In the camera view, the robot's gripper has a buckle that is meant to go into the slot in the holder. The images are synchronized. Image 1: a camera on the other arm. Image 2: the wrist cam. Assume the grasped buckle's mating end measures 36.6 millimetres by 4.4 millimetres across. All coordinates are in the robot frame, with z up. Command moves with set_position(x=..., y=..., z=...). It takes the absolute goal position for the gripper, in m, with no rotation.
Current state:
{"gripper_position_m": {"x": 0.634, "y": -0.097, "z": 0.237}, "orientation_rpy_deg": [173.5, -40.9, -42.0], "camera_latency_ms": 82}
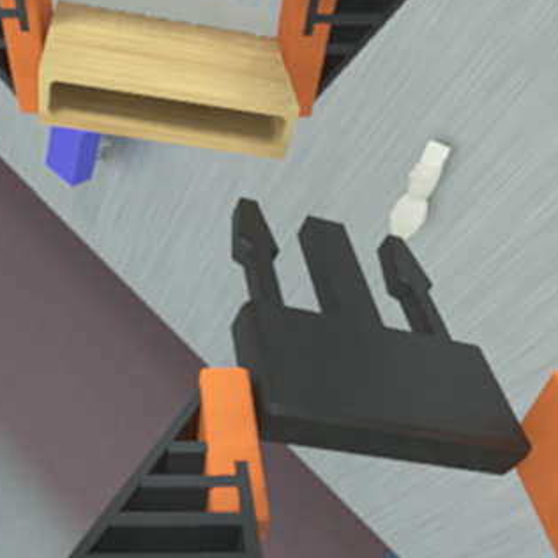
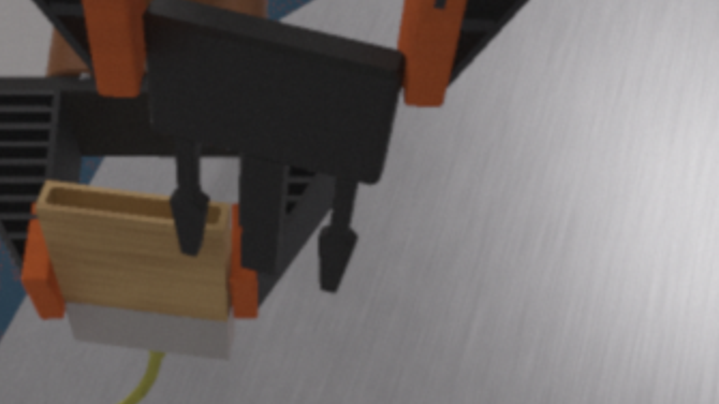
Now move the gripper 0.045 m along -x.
set_position(x=0.589, y=-0.097, z=0.237)
